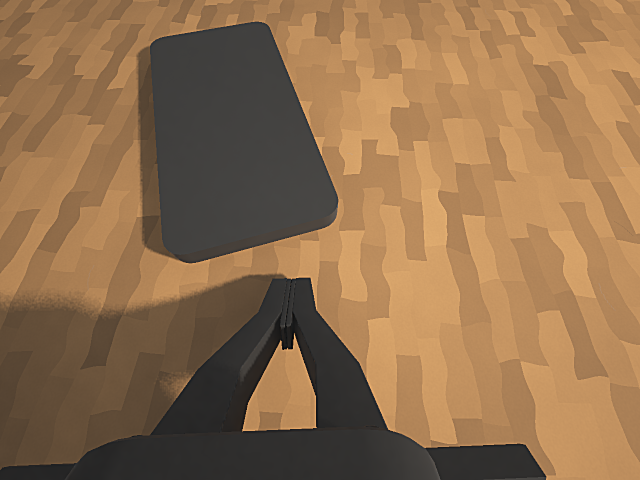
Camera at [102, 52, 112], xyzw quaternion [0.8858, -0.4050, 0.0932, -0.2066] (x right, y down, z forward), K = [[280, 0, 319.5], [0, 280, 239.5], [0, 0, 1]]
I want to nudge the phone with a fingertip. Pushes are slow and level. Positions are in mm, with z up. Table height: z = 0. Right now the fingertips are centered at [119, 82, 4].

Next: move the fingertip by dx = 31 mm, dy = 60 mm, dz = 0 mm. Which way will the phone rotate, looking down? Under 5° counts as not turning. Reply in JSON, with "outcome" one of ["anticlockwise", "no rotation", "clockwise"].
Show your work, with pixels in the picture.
The push goes from [292, 288] to [246, 165].
In the picture, it goes mostly up.
The center of mass is at [230, 116].
The push's line passes through the center of mass.
Pushing up, through the center of mass, slides it with almost no turn.
Answer: {"outcome": "no rotation"}

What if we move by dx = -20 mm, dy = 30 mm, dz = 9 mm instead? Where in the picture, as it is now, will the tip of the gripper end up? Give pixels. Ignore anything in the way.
[195, 270]

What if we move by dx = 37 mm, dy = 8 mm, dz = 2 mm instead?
[335, 213]

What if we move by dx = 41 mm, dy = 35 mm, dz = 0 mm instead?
[297, 178]

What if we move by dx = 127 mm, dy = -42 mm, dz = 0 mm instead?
[527, 154]
